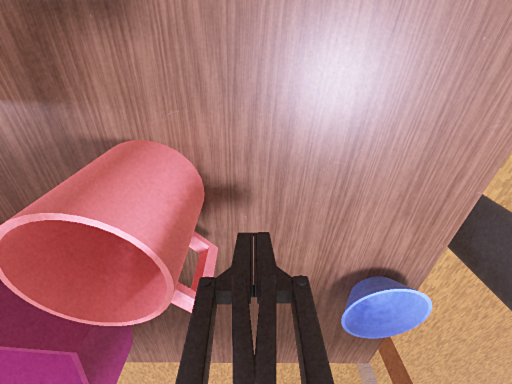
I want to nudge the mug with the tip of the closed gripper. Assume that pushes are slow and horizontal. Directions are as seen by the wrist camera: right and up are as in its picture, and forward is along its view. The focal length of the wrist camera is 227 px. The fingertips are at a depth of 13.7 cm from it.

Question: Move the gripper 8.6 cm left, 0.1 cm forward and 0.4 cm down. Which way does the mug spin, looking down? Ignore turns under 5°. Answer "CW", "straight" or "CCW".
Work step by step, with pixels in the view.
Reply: The push goes from (253, 238) to (111, 245).
In the view, it goes mostly left.
The center of mass is at (140, 222). Projected to the push's height, it's at (125, 245).
The push's line passes through the center of mass.
Pushing left, through the center of mass, slides it with almost no turn.
Answer: straight

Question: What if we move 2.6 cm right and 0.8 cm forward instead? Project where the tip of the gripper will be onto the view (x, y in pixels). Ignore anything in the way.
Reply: (295, 235)

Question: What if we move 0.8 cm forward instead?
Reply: (253, 236)
